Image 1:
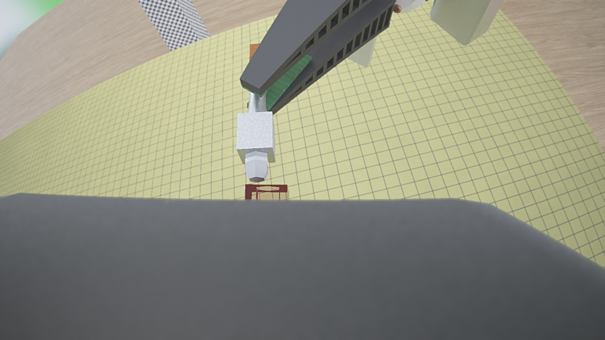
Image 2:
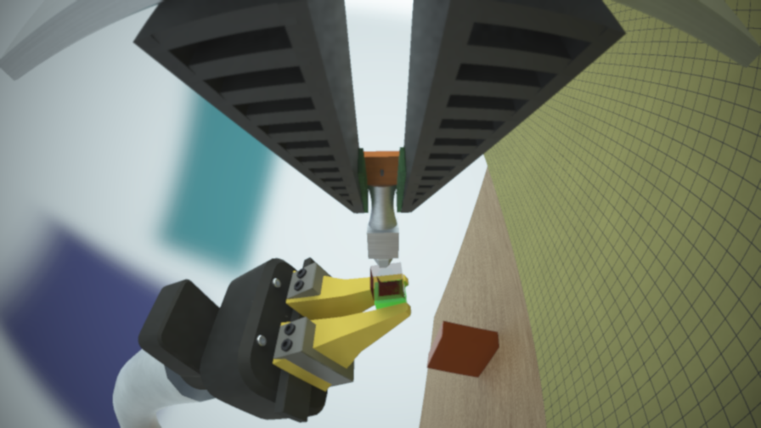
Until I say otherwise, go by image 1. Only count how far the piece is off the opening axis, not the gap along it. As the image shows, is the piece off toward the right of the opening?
No
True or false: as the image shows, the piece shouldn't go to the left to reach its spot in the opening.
True
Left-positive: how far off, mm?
3.5 mm
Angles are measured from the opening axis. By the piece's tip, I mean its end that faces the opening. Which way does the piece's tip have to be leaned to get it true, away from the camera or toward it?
Away
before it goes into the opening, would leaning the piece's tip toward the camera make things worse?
yes
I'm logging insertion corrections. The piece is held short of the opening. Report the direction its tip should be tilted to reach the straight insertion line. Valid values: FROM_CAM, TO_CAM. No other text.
FROM_CAM
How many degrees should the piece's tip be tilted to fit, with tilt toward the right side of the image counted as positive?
-2°
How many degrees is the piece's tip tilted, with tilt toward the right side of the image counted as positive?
2°
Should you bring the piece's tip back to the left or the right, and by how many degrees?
The left, 2°
